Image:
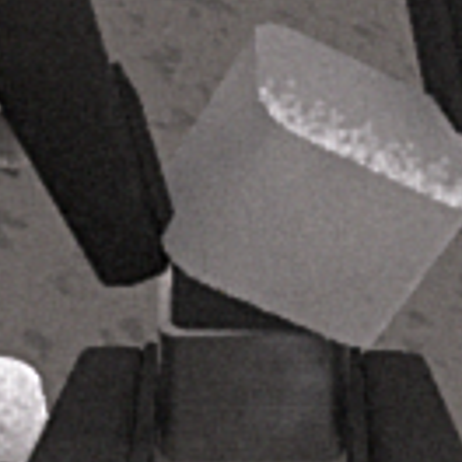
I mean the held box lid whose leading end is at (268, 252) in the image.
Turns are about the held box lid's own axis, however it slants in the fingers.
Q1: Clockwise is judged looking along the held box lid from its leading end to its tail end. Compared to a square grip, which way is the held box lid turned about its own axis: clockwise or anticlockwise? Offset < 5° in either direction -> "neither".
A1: Anticlockwise

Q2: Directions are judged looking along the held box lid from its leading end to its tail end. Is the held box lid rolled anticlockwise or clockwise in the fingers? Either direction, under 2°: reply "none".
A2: Anticlockwise

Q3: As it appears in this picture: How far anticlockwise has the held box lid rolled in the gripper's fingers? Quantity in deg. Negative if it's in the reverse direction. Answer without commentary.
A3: -24
